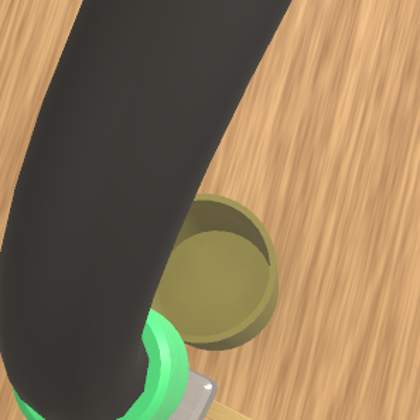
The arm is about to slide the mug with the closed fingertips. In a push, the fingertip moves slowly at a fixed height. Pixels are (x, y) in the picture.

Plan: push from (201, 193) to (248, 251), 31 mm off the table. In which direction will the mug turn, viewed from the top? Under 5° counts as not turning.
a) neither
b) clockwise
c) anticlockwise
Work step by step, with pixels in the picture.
In the picture, it goes mostly down.
The center of mass is at (203, 272).
The push's line passes right of the center of mass.
Pushing down, right of the center of mass, turns it clockwise.
Answer: b
